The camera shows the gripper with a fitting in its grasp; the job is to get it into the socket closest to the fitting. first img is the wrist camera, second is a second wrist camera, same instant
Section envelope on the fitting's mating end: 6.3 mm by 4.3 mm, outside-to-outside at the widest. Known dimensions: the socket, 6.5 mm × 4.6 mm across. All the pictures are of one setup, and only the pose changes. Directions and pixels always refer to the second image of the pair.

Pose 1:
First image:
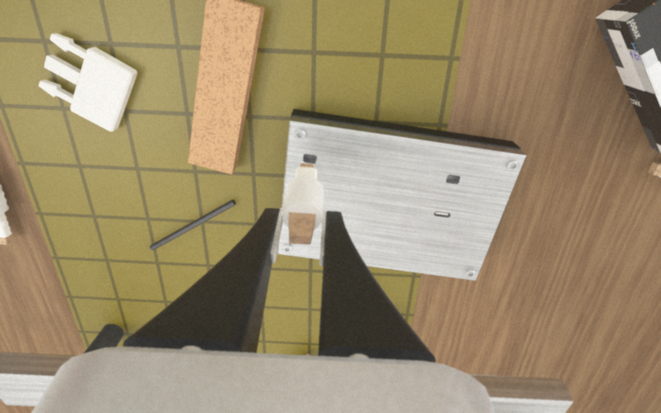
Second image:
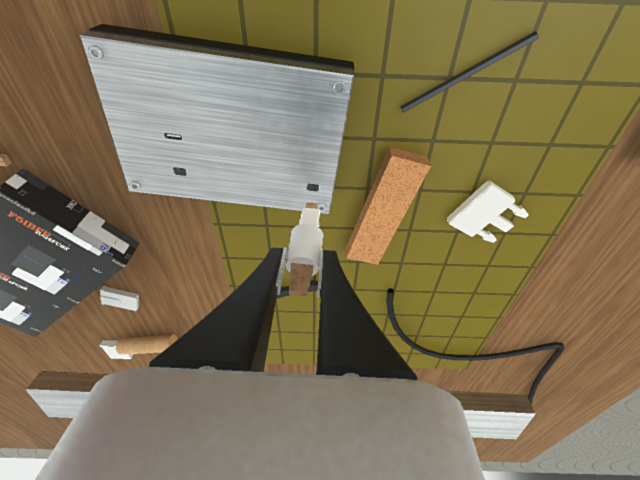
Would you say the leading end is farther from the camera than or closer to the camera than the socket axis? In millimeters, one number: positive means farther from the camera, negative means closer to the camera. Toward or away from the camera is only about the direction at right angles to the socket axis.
+2
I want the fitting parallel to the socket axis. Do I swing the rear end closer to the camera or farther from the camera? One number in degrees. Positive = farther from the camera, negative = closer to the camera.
0
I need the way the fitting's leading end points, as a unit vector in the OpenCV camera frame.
[0.07, -0.67, 0.74]
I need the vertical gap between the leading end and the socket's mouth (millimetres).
14 mm

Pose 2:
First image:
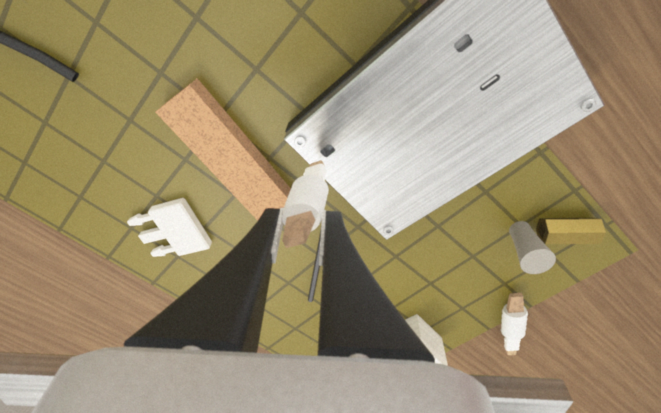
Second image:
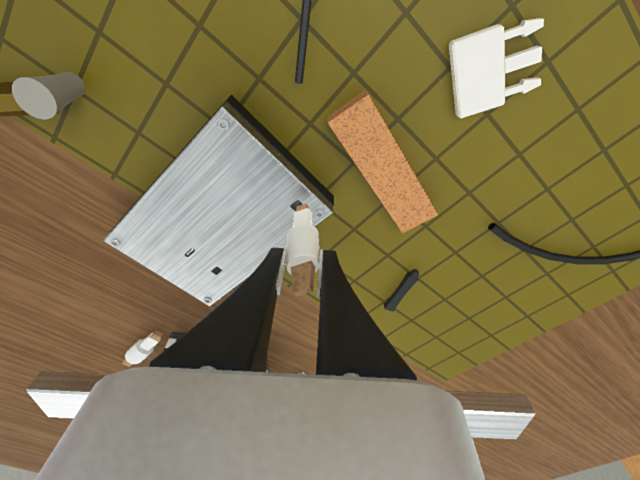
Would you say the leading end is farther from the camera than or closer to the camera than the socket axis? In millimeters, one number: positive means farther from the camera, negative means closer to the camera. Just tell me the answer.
-4
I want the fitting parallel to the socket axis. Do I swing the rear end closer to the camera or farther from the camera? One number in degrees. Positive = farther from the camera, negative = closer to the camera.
-3
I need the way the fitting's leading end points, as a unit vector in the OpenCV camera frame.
[-0.05, -0.64, 0.76]
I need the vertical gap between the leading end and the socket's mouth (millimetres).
8 mm

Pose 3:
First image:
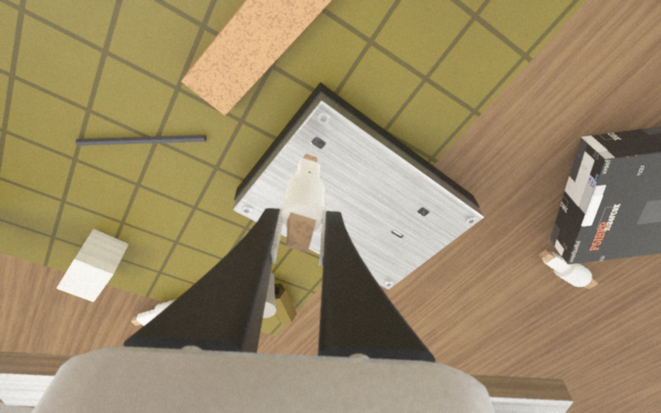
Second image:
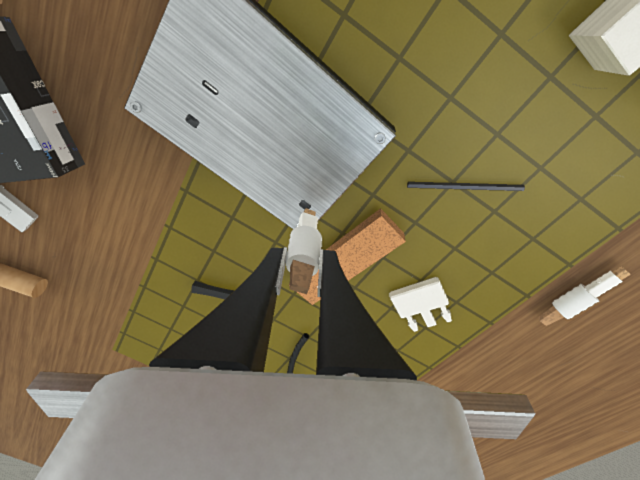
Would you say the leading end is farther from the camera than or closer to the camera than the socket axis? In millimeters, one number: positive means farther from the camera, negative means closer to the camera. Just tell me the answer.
-3
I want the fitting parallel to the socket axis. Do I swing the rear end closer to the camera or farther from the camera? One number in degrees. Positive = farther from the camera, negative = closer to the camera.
-2
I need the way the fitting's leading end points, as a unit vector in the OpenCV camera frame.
[0.03, -0.58, 0.81]
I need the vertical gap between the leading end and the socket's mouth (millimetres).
11 mm
